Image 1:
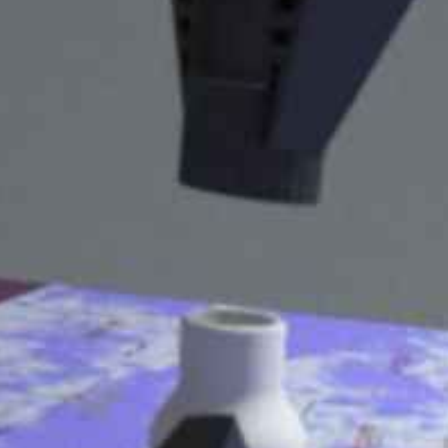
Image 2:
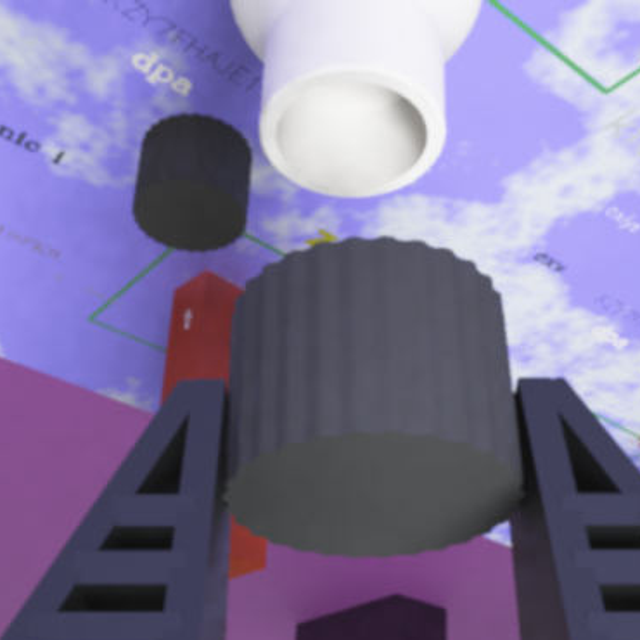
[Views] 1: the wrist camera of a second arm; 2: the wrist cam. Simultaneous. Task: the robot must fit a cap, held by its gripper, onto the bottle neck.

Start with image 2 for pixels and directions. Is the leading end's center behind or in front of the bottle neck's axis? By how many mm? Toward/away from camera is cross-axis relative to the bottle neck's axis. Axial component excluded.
1 mm in front

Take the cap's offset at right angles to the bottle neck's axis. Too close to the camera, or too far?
Too close.

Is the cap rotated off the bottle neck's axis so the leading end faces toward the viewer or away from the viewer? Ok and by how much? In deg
2° away

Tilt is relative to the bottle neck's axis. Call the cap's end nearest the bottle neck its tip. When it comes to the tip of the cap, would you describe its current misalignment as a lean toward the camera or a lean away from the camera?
Away

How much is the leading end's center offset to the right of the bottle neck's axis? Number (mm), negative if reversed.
2

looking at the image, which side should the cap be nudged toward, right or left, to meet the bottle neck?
left
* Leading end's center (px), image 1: [249, 192]
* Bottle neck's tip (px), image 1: [233, 318]
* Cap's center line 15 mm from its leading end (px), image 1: [255, 126]
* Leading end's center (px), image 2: [366, 323]
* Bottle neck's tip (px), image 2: [351, 138]
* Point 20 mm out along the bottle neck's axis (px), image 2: [348, 260]
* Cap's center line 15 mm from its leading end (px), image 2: [370, 434]
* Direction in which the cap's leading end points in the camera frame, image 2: [0.01, -0.87, 0.49]
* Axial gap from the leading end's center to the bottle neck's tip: 30 mm
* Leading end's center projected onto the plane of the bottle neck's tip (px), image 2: [369, 132]
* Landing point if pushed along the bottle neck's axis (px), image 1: [243, 320]

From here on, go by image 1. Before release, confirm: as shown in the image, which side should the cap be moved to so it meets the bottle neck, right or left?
Left
